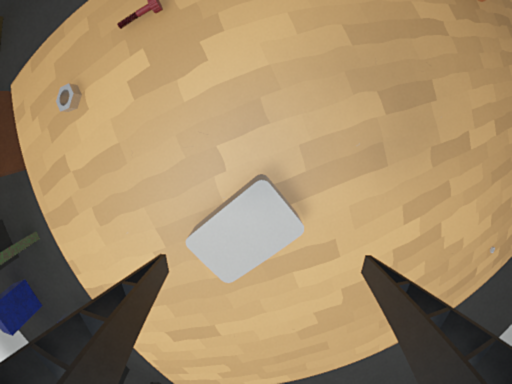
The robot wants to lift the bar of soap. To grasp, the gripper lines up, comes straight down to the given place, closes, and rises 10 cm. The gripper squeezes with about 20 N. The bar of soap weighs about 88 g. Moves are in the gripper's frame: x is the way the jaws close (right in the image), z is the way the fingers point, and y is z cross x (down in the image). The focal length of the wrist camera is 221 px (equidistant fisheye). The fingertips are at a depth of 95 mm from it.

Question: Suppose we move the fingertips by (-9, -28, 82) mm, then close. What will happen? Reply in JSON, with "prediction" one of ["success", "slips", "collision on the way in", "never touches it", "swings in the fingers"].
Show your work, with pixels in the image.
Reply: Open fingertips: (192, 173) and (312, 175)
Their height above the table: 11 mm
Way in: clear.
The fingers overlap it by 14 mm from their tips.
They meet a corner or a slope.
That's too steep for friction to hold.
Answer: {"prediction": "slips"}
